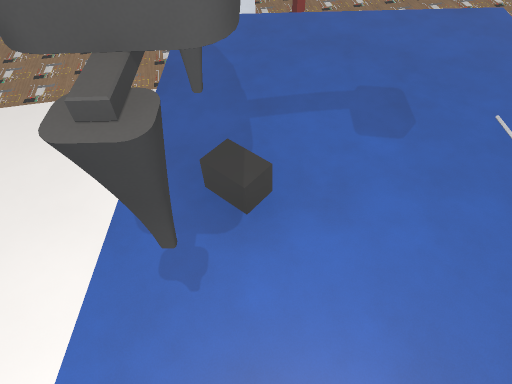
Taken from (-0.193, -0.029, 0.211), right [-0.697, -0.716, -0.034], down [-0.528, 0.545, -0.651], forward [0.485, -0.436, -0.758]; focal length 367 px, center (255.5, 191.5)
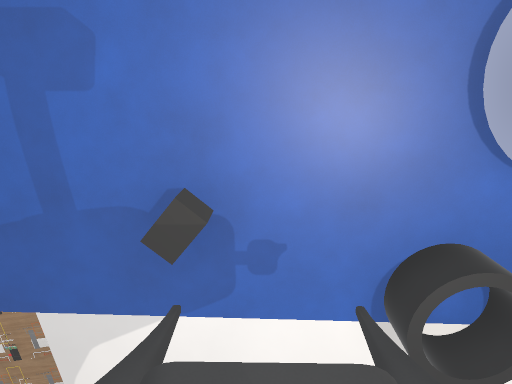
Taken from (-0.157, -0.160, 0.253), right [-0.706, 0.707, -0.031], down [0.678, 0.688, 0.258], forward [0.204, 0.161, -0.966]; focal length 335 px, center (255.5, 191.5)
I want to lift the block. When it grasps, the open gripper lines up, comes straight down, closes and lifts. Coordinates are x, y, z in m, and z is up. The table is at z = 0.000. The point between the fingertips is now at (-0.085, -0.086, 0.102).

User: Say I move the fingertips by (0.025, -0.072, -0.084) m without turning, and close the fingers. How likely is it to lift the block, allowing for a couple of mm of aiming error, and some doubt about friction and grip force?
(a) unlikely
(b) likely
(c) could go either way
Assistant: a
